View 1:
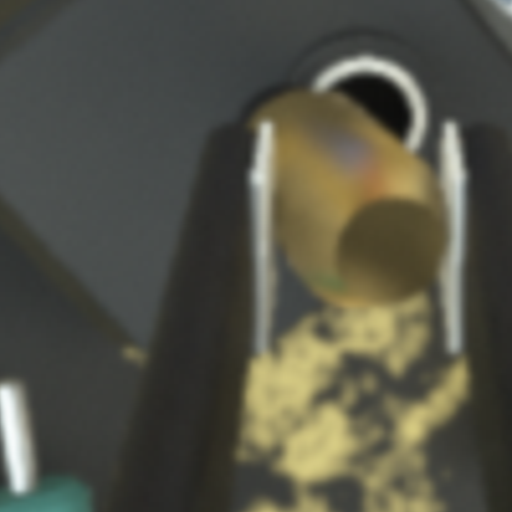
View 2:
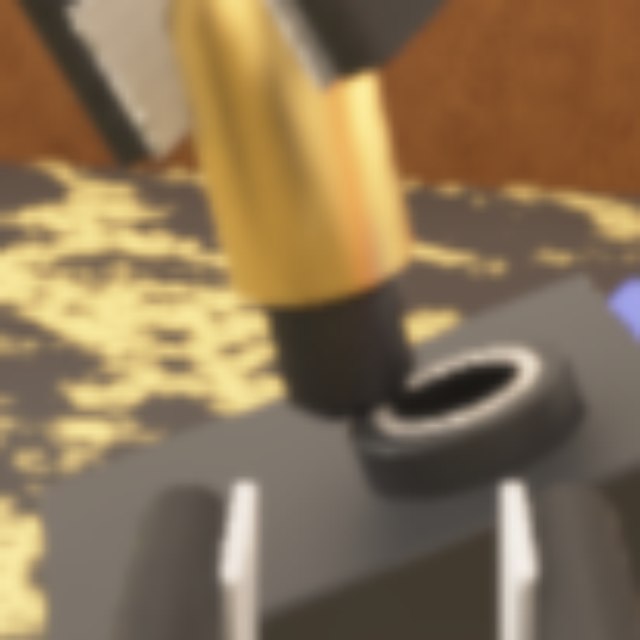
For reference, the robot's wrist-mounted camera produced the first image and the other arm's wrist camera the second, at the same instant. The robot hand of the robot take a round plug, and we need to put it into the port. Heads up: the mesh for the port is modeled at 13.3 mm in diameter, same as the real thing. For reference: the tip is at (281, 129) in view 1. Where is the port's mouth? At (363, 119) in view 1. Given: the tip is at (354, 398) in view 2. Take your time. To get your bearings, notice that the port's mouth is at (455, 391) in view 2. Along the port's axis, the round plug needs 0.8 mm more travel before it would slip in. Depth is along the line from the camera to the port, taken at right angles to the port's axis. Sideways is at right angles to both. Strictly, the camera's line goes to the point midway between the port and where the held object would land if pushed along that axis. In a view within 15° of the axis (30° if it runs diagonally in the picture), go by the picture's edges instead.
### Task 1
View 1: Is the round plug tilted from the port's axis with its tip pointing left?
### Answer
Yes

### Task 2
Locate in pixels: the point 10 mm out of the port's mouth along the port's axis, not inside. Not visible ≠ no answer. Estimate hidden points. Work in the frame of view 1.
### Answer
(374, 140)

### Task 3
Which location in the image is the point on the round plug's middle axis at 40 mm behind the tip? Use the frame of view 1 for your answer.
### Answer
(370, 228)

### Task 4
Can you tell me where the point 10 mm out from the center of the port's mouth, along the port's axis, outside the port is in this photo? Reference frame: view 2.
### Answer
(420, 294)

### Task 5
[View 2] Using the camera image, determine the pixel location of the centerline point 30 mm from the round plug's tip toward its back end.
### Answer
(283, 102)

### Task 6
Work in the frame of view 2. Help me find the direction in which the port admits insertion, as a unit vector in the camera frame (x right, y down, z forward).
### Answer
[0.34, 0.88, 0.32]

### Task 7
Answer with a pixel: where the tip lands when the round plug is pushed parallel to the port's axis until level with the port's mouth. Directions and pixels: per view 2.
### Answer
(357, 406)

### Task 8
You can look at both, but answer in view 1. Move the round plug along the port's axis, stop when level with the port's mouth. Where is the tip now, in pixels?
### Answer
(280, 128)
